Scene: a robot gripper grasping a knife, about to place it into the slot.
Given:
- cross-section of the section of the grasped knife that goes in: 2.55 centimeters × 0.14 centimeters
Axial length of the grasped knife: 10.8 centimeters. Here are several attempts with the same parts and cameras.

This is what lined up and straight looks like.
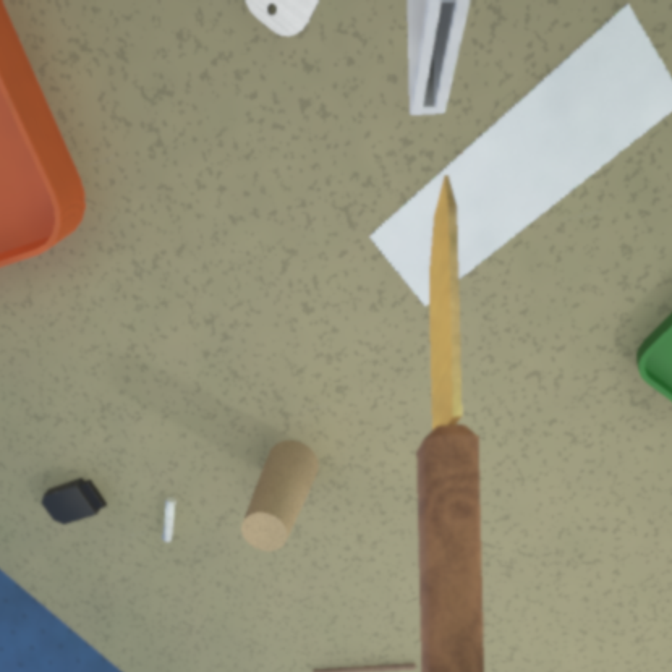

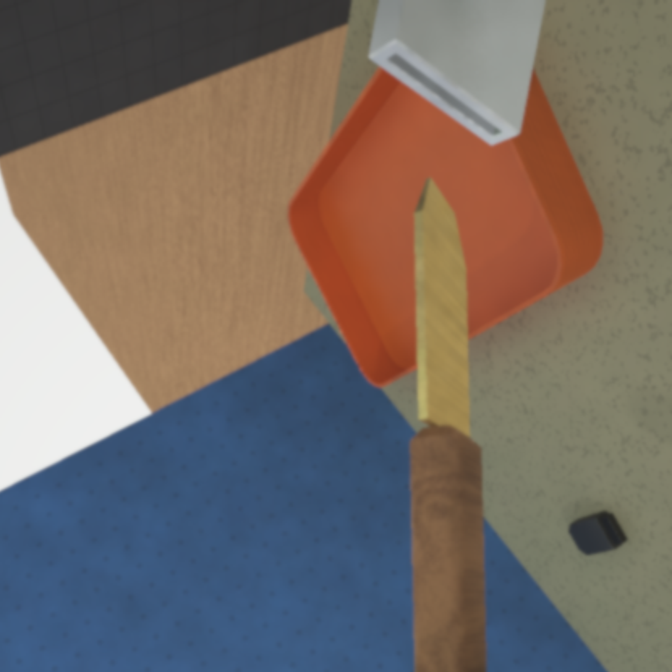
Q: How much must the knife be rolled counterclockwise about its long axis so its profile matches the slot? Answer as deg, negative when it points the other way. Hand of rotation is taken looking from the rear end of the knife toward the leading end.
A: 26
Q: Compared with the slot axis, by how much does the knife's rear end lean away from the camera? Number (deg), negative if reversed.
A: -1
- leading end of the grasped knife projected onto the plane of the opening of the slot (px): (458,103)

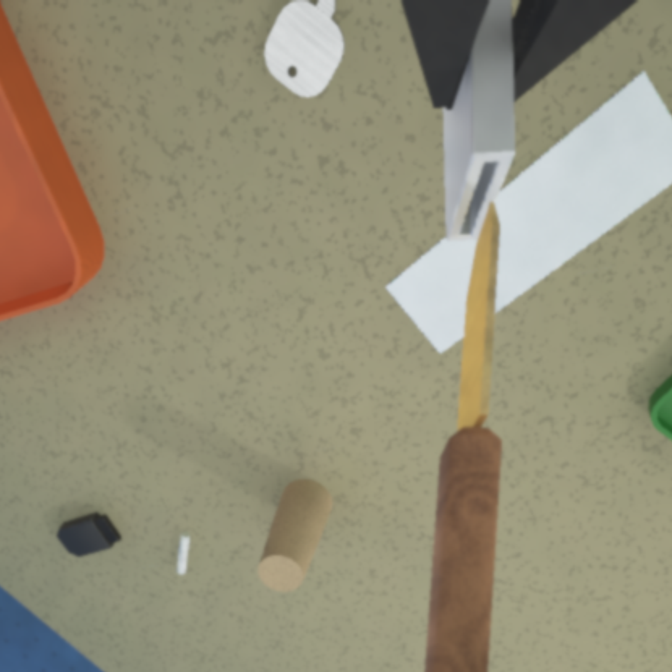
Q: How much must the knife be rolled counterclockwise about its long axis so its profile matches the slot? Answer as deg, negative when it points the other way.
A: 0
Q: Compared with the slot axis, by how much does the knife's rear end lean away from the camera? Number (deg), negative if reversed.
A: -8
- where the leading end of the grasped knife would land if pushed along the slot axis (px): (484,212)

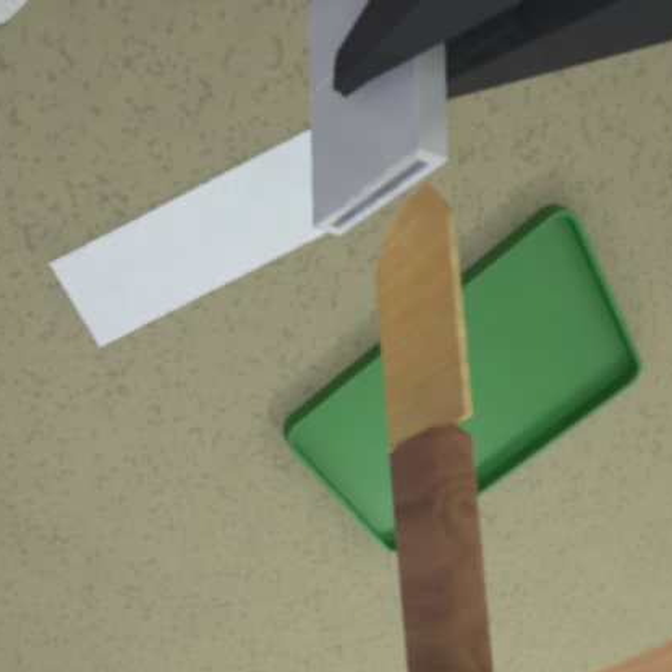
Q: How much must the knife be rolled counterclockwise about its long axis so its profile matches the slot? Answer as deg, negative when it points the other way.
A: -12
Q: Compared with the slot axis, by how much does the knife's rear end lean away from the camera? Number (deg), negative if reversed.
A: -1
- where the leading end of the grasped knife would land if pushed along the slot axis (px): (406,183)
